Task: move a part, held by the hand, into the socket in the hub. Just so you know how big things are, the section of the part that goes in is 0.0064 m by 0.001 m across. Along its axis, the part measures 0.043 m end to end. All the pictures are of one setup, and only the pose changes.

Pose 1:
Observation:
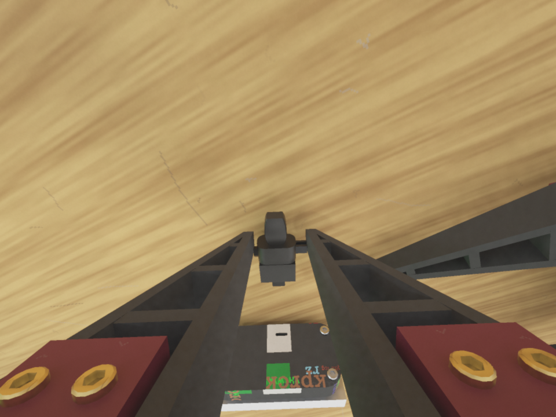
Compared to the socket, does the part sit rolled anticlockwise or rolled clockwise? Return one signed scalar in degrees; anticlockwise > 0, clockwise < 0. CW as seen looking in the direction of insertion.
0
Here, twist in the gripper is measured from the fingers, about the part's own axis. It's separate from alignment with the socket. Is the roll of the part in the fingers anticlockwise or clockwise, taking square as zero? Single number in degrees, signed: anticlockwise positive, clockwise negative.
0
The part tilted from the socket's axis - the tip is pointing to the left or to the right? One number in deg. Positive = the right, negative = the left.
0

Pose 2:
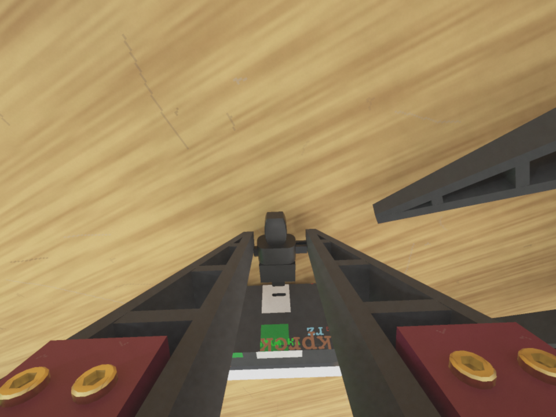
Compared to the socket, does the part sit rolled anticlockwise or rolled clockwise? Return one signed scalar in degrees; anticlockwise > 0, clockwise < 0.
0
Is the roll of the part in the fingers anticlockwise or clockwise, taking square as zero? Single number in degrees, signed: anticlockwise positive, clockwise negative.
0
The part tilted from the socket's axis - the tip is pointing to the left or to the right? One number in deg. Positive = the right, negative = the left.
0

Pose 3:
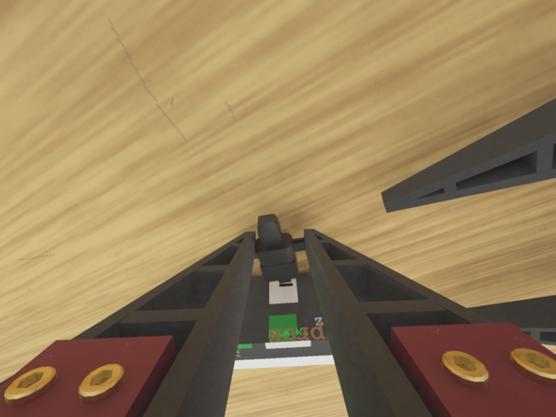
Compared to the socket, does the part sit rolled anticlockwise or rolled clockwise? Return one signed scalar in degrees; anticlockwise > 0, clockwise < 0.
0
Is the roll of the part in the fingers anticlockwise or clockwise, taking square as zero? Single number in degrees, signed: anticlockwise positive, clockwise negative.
0
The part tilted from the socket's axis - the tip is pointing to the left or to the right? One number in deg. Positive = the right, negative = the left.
7

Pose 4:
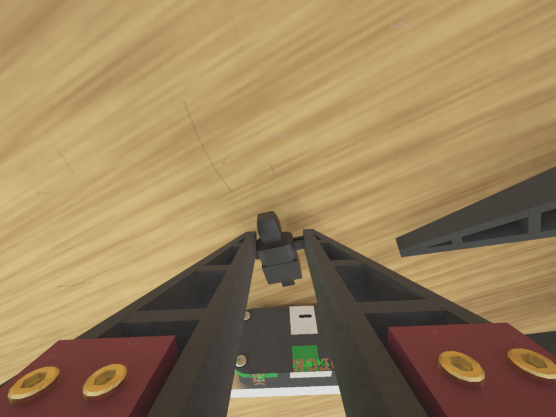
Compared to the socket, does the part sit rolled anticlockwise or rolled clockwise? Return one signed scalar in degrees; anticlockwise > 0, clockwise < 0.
0
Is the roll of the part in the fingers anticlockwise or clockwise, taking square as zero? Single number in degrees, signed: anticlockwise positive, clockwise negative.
0
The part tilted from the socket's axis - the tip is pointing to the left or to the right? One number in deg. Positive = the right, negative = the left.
12
